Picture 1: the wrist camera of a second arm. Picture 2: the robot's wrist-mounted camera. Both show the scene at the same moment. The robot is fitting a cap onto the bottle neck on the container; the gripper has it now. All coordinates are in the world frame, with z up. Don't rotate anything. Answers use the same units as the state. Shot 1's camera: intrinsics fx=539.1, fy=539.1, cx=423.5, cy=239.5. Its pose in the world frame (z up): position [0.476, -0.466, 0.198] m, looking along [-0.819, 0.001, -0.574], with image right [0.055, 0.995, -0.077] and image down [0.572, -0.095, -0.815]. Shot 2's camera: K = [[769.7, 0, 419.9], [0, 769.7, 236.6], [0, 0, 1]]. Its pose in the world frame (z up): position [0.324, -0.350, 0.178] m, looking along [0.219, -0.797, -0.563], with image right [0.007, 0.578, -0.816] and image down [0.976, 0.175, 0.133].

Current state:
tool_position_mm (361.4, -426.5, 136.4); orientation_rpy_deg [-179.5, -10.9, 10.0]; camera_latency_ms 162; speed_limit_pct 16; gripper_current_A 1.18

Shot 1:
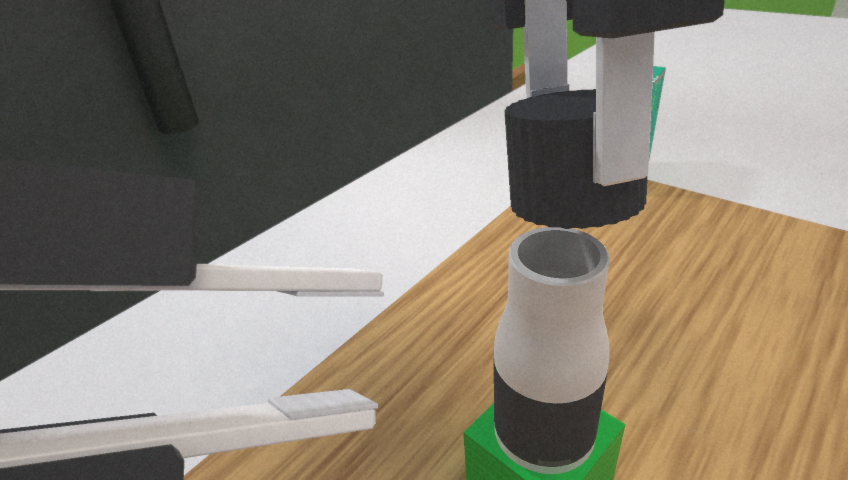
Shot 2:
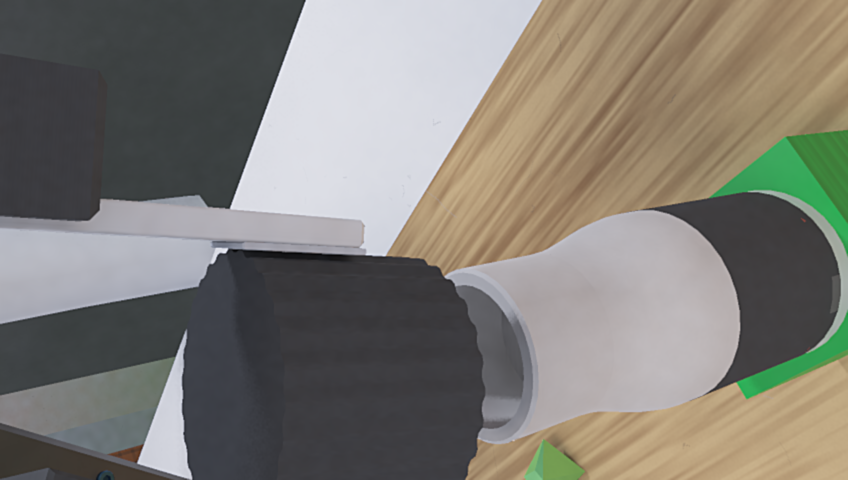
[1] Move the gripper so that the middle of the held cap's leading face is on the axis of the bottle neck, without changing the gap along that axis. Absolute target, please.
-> (362.6, -430.3, 136.4)
